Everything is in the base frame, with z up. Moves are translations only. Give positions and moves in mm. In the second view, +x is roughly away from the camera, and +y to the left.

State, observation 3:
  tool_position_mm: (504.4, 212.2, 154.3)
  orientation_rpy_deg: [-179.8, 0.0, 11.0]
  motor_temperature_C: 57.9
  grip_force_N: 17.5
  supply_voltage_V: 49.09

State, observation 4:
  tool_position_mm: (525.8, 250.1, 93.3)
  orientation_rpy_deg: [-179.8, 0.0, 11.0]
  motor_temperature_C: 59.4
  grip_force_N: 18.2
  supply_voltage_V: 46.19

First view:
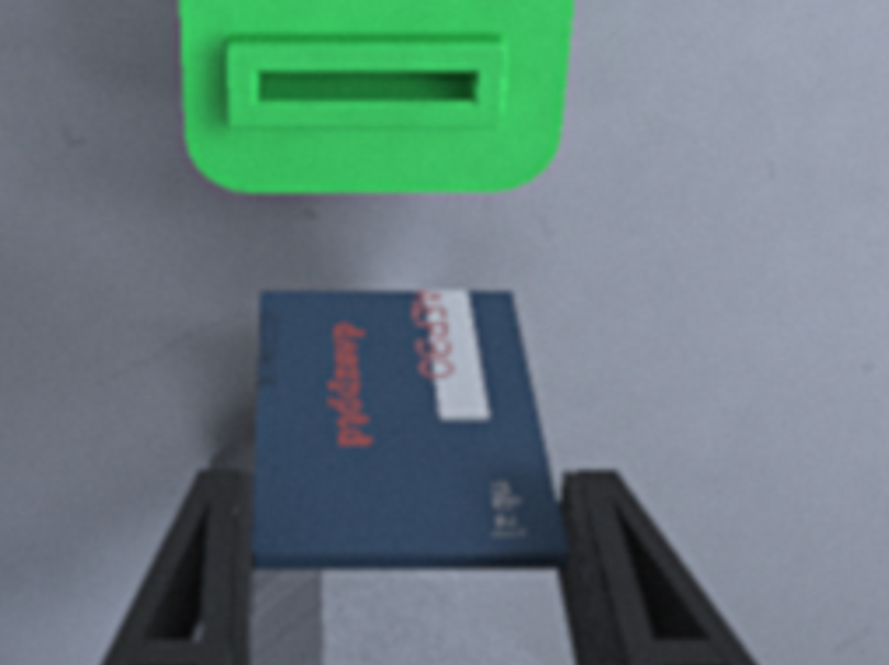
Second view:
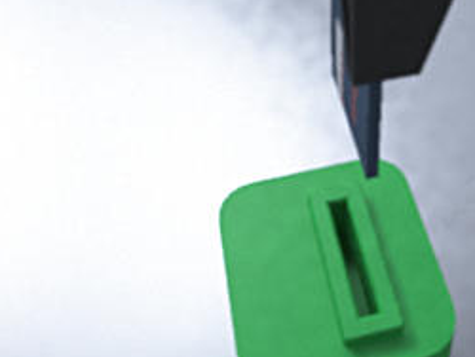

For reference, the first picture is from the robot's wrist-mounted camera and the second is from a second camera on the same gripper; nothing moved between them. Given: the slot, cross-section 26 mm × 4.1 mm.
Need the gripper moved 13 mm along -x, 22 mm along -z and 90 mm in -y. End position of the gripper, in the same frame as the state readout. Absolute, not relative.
(512.8, 160.1, 71.3)
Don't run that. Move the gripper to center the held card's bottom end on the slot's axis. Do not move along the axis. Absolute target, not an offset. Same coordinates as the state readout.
(525.7, 250.0, 93.3)
